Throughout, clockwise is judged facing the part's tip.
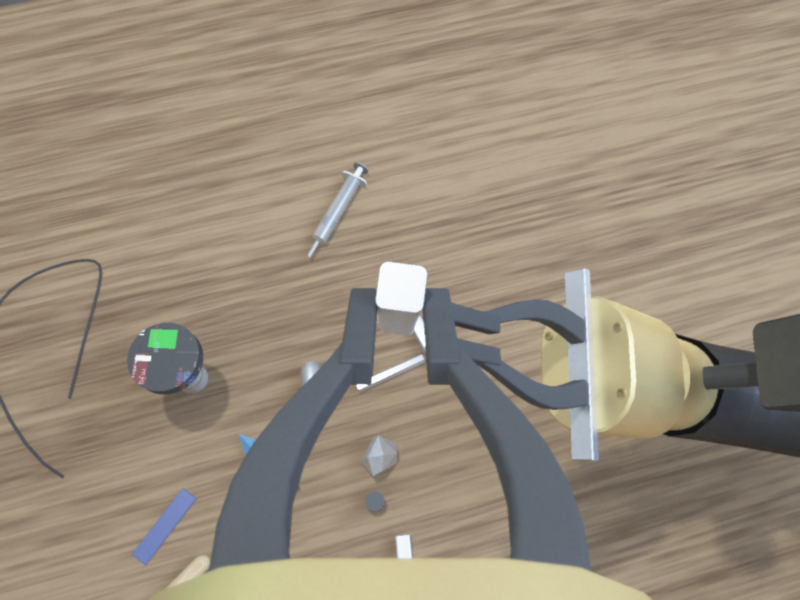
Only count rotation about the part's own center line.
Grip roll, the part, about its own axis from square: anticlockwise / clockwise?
Anticlockwise
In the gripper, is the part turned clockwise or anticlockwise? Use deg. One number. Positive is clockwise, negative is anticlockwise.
-7.3
